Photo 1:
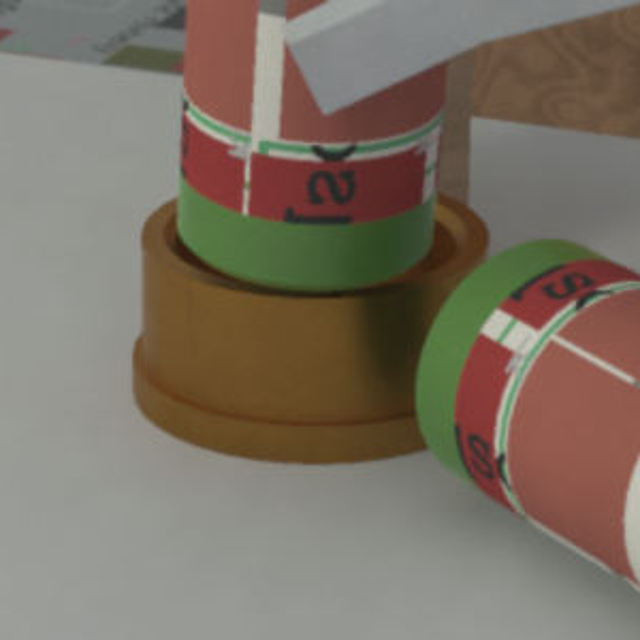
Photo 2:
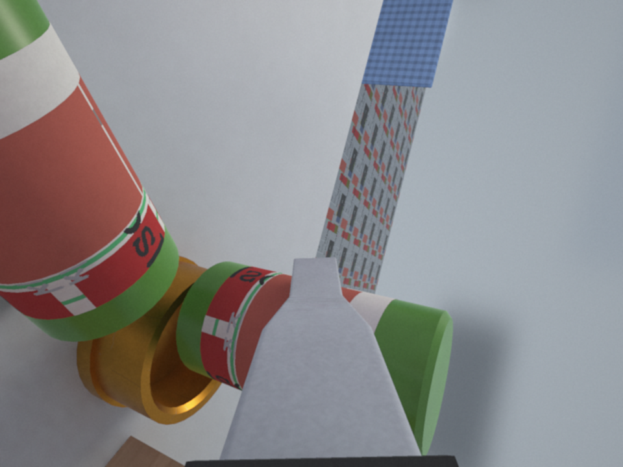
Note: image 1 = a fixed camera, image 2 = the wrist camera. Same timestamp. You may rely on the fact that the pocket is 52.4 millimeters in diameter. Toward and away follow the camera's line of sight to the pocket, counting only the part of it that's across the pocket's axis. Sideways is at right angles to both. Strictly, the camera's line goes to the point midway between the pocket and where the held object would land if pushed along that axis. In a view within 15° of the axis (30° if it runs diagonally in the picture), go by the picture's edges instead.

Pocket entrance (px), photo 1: (315, 233)
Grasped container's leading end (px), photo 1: (304, 239)
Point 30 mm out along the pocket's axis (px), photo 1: (316, 78)
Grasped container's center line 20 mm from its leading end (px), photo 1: (311, 137)
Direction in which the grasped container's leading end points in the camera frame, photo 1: [-0.05, 0.86, 0.51]
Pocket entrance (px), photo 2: (201, 346)
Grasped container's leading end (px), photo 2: (215, 314)
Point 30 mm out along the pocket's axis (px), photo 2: (261, 370)
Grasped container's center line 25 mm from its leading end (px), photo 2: (264, 330)
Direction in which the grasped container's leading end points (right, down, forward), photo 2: [-0.88, -0.15, 0.45]
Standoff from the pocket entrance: 5 mm
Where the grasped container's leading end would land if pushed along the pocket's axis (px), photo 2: (206, 311)
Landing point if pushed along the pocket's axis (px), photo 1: (304, 264)
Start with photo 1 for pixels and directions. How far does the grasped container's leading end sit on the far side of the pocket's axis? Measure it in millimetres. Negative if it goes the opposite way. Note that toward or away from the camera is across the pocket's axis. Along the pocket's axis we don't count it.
-16
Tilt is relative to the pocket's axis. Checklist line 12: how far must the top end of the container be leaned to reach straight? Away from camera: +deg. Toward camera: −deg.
4°
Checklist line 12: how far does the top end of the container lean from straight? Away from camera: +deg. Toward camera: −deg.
-4°
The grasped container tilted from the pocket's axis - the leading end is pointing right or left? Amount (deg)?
3° left
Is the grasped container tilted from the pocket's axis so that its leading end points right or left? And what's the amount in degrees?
3° left
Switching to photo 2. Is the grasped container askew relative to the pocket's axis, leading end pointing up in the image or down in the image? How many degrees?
1° down
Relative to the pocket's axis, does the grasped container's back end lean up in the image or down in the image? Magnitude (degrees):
1° up
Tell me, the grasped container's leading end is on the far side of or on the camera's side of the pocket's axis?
Camera's side
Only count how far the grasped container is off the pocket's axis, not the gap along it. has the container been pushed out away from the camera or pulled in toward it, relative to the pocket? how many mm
pulled in toward the camera, 8 mm
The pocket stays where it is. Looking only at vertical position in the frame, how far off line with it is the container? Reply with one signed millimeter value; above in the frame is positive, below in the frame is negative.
+14 mm
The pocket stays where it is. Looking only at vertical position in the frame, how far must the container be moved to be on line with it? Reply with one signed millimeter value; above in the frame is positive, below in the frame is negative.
-14 mm
